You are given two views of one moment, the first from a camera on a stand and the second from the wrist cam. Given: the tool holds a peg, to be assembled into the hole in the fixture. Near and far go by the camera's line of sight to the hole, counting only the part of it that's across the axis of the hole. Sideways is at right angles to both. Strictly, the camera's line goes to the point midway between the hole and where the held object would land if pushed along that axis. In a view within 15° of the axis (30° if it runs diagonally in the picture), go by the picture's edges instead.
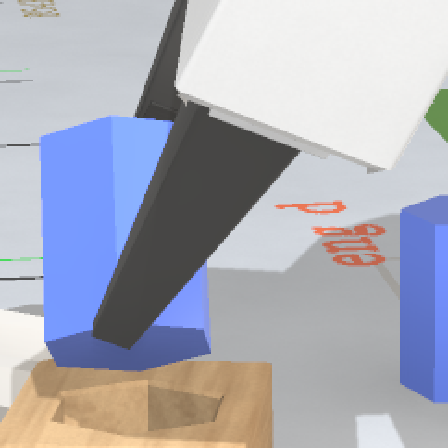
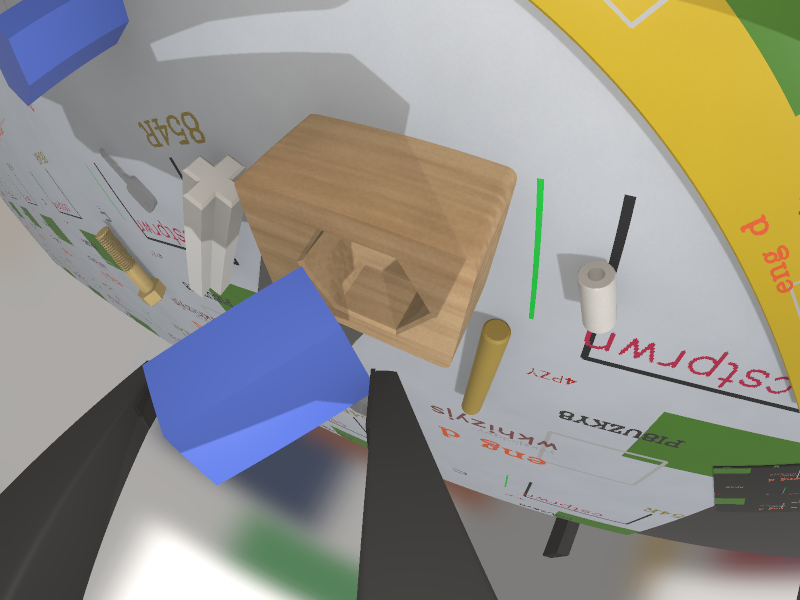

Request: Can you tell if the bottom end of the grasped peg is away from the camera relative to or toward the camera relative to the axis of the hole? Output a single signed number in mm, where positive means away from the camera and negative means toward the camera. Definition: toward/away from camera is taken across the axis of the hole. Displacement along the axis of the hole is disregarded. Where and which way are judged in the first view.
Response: 0.2
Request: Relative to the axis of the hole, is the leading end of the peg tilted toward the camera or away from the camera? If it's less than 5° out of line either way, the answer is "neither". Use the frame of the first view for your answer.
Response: toward
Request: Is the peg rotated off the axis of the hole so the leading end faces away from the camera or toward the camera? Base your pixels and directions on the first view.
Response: toward
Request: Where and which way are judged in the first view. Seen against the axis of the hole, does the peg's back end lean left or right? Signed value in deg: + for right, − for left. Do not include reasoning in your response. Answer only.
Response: -2
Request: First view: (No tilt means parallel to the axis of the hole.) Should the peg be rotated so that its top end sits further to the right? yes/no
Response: yes
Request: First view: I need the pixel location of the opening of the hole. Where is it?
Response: [135, 406]
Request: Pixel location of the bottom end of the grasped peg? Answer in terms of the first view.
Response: [129, 347]
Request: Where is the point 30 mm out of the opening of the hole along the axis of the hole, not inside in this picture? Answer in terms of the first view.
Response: [134, 264]
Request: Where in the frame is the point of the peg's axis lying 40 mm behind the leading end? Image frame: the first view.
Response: [122, 163]
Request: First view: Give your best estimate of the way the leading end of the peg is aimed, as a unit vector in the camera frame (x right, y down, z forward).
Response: [0.09, 0.90, -0.42]
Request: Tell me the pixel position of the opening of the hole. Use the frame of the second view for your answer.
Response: [360, 287]
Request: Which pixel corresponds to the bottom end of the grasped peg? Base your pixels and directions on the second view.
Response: [336, 328]
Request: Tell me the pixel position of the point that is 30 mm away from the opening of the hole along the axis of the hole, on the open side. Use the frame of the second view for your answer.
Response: [298, 387]
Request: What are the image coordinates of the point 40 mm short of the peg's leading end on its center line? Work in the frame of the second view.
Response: [202, 410]
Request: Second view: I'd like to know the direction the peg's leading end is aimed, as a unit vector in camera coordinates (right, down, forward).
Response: [0.83, -0.51, 0.23]
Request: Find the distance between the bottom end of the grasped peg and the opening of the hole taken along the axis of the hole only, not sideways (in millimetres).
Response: 12.4 mm
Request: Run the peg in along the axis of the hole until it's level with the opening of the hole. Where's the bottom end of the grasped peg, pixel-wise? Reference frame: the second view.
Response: [360, 290]
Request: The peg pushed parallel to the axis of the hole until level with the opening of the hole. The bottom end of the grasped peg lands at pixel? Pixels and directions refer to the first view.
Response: [129, 406]
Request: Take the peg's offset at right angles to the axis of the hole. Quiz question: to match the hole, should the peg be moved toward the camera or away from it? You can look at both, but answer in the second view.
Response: Toward it
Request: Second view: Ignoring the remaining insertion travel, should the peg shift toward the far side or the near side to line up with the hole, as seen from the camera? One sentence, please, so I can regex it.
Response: It should shift toward the near side.
